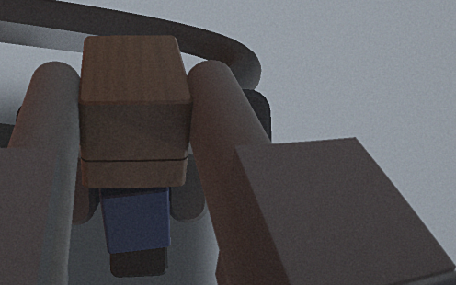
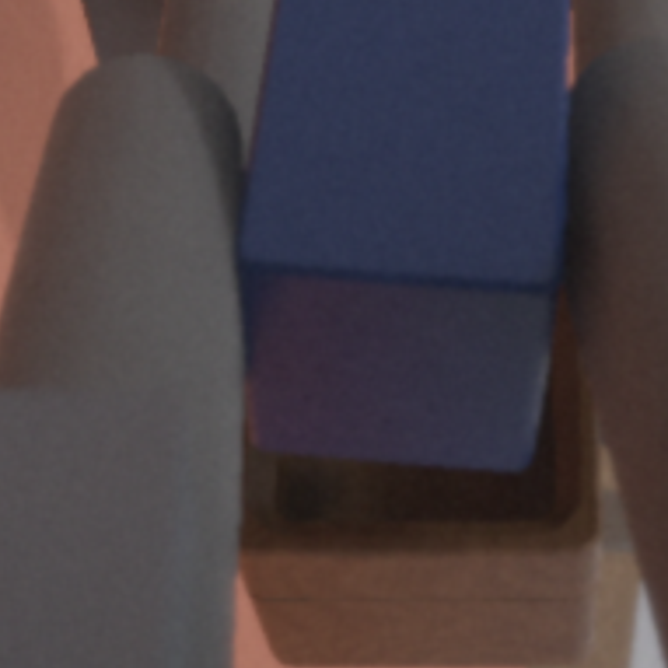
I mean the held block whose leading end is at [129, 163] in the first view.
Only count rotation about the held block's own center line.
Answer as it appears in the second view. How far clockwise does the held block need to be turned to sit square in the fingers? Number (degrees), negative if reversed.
-8
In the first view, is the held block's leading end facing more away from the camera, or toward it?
Toward
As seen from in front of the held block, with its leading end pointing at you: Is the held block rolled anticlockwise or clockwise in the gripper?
Anticlockwise
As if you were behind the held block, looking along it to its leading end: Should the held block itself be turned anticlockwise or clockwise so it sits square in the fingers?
Anticlockwise
